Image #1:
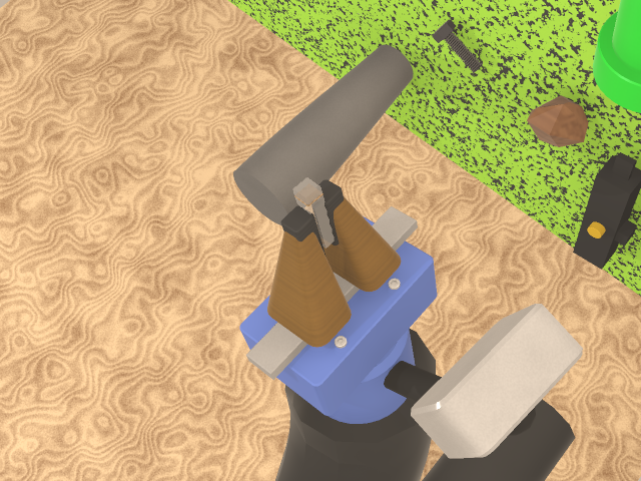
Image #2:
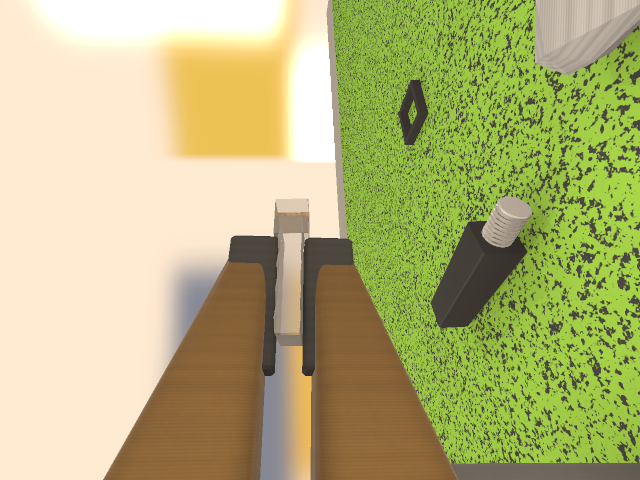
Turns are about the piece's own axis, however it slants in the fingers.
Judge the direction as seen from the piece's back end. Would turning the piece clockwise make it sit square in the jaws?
yes
